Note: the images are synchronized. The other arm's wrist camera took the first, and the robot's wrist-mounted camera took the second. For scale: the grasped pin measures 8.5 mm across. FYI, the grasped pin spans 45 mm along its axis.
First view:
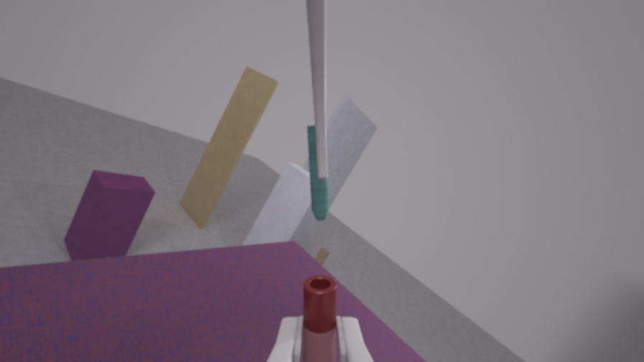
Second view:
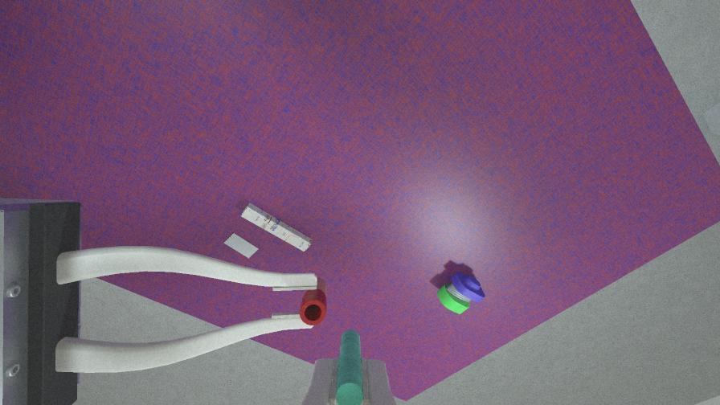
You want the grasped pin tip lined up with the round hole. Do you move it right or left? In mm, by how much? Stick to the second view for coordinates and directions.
Left, 18.5 mm
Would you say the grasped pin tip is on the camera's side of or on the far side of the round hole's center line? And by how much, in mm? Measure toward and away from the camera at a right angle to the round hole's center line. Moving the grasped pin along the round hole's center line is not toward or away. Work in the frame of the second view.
Far side, 1.6 mm
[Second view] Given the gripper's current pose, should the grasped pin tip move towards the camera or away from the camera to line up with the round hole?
Towards
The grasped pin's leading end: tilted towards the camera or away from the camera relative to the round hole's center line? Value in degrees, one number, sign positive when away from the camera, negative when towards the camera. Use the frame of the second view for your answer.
4
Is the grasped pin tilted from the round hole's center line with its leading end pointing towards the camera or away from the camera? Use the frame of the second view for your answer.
Away
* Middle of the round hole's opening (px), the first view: [320, 283]
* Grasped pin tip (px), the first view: [320, 219]
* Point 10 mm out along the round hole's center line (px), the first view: [320, 261]
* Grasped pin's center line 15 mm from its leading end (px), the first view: [319, 189]
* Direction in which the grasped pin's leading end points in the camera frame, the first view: [0.05, 0.97, 0.24]
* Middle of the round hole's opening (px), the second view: [313, 312]
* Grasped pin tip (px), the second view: [350, 334]
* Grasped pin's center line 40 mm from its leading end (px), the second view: [349, 387]
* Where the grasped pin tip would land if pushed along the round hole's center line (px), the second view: [347, 313]
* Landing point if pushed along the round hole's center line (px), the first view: [320, 263]
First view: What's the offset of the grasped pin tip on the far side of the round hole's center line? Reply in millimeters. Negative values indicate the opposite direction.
18.5
